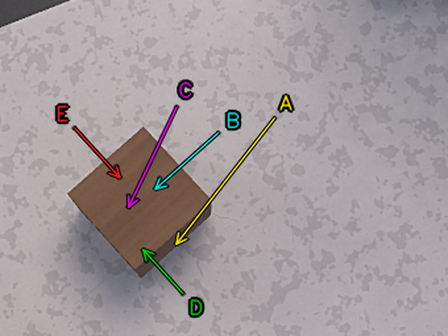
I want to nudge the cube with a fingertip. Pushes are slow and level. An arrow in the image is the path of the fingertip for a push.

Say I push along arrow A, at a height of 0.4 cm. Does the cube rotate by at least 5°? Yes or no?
Yes

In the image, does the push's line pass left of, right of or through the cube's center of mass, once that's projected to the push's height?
Right of it

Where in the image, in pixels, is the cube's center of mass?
(142, 204)

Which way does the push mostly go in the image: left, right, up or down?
down

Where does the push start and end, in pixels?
From (274, 117) to (176, 243)
